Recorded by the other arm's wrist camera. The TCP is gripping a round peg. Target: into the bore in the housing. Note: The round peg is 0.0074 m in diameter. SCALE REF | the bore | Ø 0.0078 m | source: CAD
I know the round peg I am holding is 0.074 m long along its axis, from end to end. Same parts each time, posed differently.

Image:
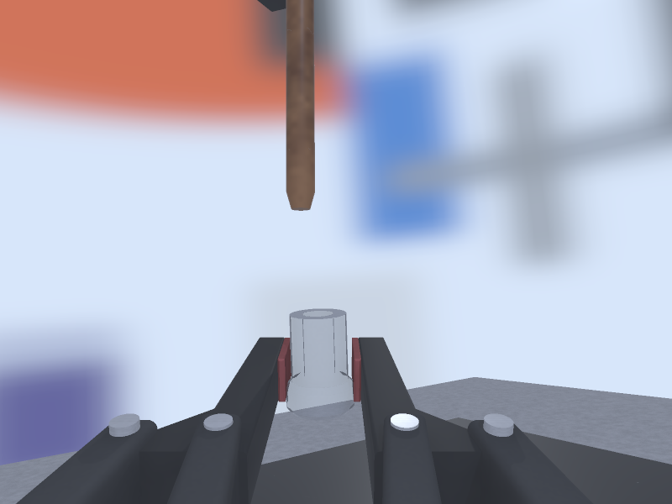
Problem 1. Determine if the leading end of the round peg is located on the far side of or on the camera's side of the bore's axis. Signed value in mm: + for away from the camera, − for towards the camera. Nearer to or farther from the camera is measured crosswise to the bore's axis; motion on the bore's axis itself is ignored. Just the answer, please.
4.3
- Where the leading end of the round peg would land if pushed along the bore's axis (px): (304, 311)
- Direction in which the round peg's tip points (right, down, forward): [0.01, 1.00, -0.07]

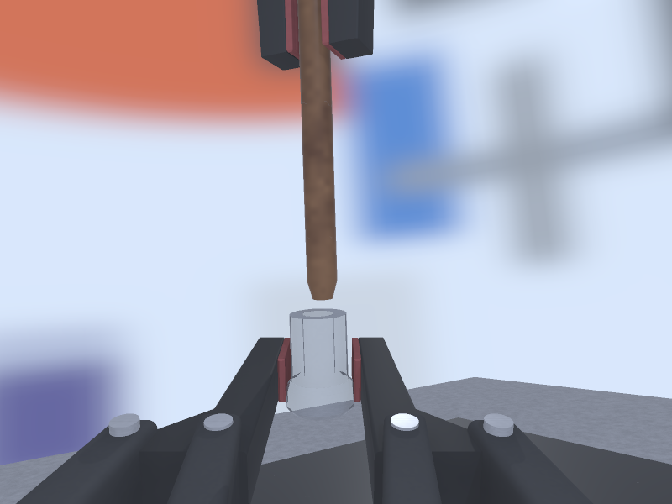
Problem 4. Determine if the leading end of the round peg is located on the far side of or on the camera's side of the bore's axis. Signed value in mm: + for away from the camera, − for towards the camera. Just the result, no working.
-3.3
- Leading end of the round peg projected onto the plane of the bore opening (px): (323, 315)
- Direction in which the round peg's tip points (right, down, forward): [0.03, 1.00, 0.06]
